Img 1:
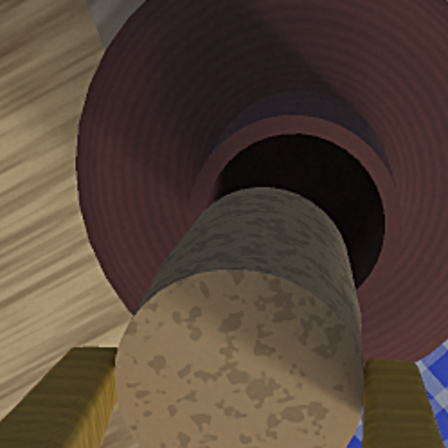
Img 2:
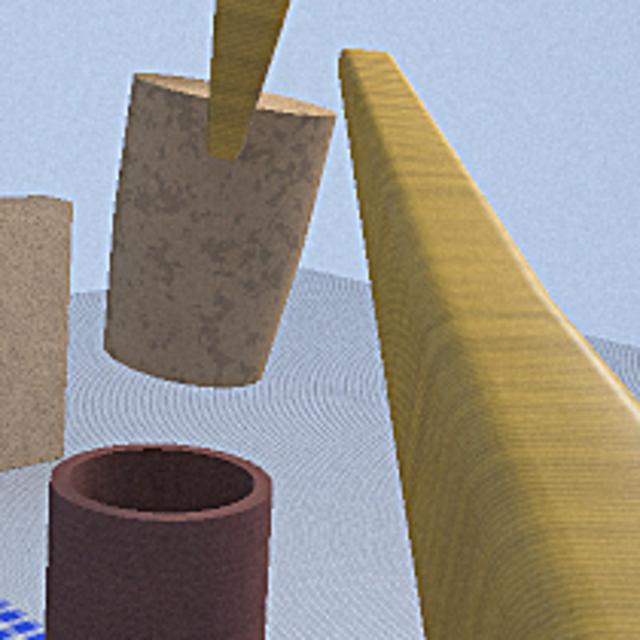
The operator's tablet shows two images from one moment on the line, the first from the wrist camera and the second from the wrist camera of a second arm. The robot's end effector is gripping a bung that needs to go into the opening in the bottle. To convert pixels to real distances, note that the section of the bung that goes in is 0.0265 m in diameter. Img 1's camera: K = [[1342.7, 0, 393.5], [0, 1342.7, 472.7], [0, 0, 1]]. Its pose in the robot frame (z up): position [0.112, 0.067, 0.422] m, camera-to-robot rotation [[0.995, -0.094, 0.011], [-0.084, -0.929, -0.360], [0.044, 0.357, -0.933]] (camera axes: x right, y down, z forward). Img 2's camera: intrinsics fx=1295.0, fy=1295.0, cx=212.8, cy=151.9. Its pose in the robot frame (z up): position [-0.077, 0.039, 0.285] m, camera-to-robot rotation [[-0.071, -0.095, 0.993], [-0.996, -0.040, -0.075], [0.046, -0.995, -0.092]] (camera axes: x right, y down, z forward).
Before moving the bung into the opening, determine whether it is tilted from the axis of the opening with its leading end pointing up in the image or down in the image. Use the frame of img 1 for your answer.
Up

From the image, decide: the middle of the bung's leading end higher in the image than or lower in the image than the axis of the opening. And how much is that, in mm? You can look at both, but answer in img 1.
2.4 mm lower

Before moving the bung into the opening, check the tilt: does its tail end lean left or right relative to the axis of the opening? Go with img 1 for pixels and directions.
Left

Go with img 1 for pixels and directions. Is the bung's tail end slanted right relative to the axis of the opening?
No
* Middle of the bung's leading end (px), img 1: (266, 268)
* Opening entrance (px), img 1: (295, 225)
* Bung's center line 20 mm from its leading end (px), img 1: (253, 325)
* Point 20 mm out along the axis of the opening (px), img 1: (292, 252)
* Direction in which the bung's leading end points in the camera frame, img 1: [0.00, -0.49, 0.87]
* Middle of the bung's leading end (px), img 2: (183, 358)
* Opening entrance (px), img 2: (161, 478)
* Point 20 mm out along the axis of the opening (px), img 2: (167, 341)
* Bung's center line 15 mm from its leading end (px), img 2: (203, 254)
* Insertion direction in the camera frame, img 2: [-0.05, 0.99, 0.09]
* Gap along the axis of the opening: 18.6 mm
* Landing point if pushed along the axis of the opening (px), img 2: (177, 488)
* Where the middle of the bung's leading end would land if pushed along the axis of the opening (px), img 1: (271, 241)

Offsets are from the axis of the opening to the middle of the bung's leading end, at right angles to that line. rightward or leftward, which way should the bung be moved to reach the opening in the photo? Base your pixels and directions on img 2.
leftward

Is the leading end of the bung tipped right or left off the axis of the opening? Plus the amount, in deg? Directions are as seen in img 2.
8° left
